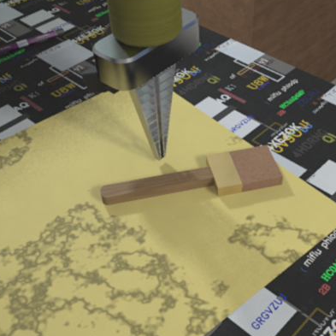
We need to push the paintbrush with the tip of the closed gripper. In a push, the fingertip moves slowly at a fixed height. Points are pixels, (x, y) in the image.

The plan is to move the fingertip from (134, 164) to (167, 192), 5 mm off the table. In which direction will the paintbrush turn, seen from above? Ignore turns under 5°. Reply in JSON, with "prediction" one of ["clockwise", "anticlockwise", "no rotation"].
{"prediction": "anticlockwise"}
